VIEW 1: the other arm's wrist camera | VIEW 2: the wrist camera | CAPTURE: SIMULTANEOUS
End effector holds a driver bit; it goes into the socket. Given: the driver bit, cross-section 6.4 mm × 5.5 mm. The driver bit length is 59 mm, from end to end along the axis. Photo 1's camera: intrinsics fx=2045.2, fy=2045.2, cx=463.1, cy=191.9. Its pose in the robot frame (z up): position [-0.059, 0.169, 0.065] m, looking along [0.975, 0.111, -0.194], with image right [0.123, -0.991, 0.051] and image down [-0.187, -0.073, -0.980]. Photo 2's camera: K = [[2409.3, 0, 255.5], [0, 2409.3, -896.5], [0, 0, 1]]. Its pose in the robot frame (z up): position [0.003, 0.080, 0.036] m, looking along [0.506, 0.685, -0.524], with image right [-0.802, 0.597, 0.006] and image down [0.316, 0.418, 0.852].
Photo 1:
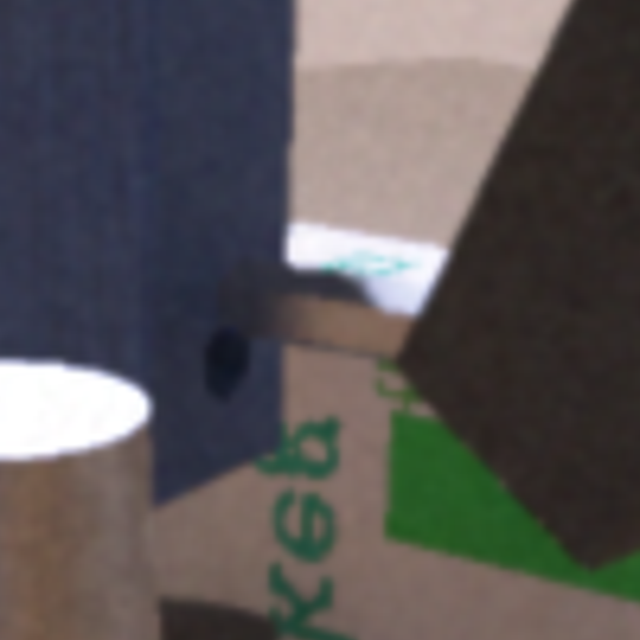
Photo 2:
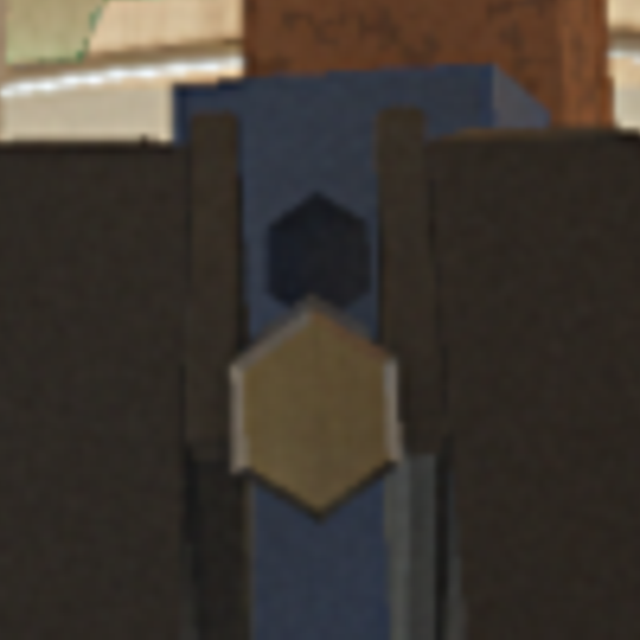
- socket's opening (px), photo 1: (228, 358)
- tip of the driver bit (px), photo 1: (242, 297)
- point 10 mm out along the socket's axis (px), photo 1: (338, 381)
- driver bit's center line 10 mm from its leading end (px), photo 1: (332, 311)
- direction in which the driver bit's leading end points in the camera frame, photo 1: [-0.74, -0.07, 0.67]
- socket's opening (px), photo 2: (317, 258)
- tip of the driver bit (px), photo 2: (313, 357)
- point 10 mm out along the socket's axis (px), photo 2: (269, 238)
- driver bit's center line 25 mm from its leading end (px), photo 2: (314, 375)
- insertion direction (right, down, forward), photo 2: [0.28, 0.50, 0.82]
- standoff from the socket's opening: 1.1 mm
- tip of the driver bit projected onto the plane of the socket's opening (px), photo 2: (319, 359)
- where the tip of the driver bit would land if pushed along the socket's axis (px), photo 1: (230, 294)

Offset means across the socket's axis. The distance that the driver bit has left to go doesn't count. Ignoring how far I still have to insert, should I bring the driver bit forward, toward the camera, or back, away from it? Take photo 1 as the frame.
I should bring it back.

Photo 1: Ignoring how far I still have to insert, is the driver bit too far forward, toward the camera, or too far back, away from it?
It's too far forward.

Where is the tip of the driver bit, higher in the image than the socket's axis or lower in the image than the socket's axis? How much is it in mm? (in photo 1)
4.9 mm higher

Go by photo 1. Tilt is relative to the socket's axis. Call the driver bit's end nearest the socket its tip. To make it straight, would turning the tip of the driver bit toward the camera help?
Yes

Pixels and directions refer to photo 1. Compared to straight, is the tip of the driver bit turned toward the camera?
No

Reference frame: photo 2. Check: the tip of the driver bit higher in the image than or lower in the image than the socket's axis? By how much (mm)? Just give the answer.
4.8 mm lower

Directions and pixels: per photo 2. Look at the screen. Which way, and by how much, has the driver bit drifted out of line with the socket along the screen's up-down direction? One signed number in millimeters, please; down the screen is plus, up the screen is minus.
+4.8 mm

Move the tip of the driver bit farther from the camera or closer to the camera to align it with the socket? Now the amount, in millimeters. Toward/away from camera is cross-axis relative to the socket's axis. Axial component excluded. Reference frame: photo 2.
1.6 mm farther

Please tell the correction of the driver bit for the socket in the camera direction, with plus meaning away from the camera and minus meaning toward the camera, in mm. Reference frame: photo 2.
+1.6 mm
